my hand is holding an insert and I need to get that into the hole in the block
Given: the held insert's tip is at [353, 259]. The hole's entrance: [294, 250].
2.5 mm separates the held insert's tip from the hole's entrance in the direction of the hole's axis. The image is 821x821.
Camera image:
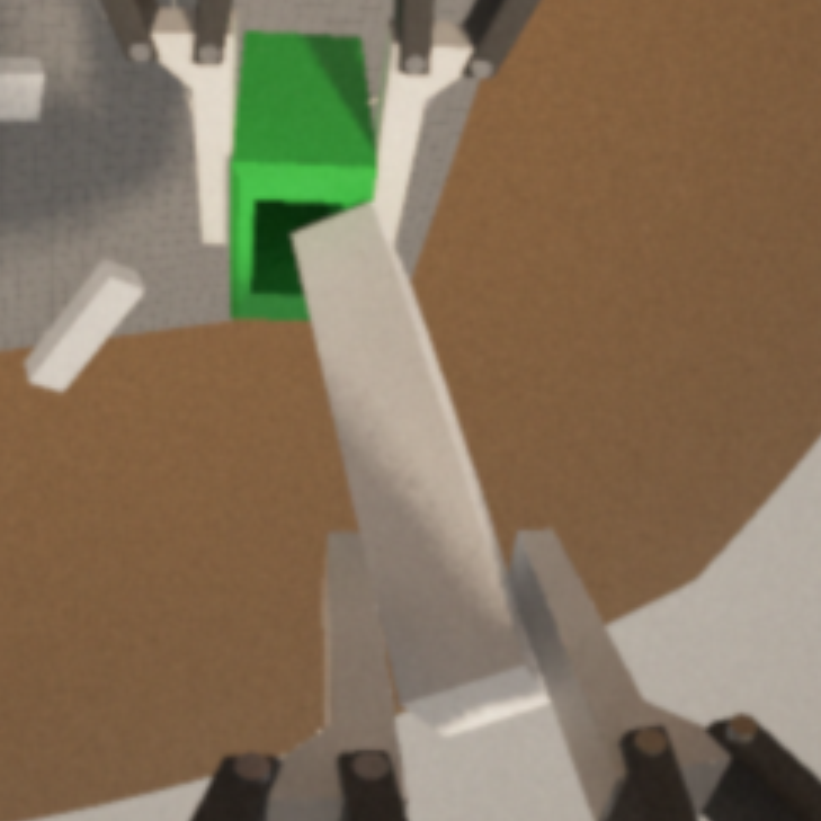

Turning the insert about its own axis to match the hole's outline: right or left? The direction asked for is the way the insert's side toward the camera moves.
right

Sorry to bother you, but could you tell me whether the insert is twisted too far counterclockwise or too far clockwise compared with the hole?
Counterclockwise

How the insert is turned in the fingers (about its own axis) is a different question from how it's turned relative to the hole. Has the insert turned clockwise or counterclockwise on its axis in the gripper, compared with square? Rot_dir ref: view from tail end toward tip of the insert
counterclockwise

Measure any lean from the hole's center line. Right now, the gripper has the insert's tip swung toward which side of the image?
Left
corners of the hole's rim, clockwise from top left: [253, 198], [343, 202], [332, 296], [250, 293]
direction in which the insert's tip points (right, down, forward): [-0.17, -0.65, 0.74]
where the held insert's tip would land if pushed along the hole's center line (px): [352, 252]
